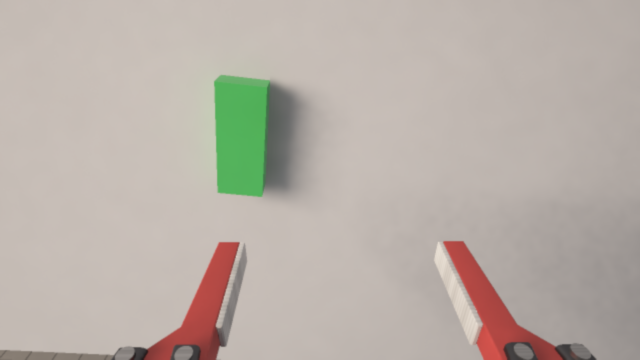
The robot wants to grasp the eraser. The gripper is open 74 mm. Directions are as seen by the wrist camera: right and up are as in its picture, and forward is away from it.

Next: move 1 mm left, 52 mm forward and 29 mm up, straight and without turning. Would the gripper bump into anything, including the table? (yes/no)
yes

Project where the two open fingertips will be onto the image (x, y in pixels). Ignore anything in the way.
(265, 176) and (402, 176)
